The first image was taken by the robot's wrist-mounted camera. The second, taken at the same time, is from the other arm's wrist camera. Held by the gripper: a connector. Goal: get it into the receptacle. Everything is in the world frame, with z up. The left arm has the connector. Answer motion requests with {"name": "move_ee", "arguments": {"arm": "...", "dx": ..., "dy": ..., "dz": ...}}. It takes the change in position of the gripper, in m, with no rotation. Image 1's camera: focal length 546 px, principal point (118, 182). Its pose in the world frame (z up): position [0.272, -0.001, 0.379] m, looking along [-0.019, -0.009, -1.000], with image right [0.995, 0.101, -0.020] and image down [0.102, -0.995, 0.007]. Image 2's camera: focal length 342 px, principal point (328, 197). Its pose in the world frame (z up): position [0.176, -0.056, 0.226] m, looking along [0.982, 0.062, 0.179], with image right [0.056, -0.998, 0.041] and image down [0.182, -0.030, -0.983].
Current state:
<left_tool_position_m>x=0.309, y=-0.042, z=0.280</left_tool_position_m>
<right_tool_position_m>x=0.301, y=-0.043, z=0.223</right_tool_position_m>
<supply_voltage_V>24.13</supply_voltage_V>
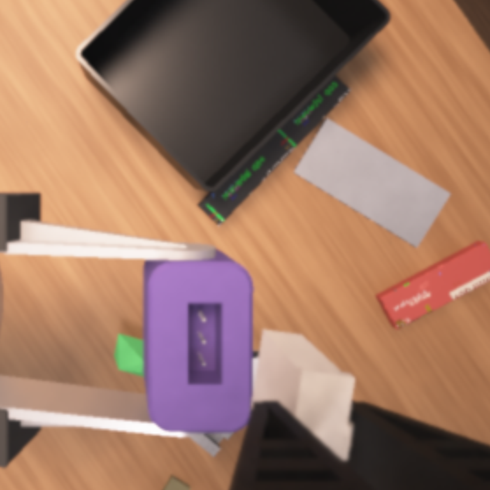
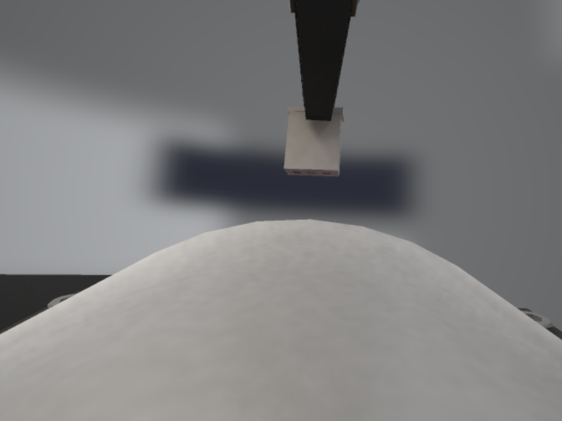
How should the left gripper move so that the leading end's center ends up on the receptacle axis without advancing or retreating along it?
{"name": "move_ee", "arguments": {"arm": "left", "dx": -0.011, "dy": -0.001, "dz": 0.000}}
